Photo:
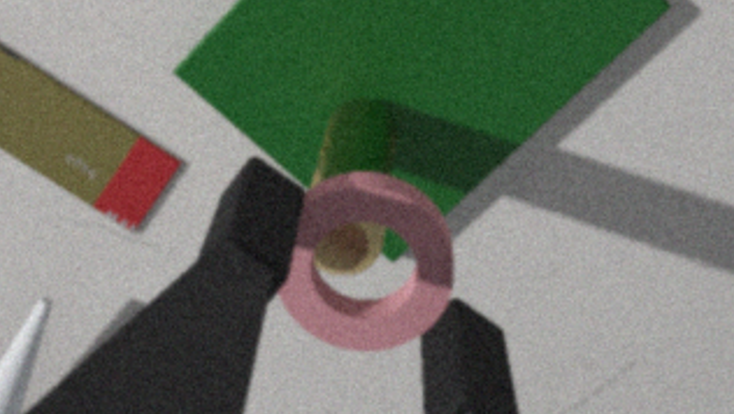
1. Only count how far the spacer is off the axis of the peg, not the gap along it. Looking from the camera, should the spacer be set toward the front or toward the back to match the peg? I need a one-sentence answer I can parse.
It should be set toward the back.
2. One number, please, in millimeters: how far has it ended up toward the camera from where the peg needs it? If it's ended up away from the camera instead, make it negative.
+4 mm
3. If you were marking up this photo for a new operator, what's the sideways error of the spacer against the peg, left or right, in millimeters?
Right, 4 mm
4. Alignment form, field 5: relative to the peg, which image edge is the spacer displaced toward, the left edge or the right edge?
Right edge
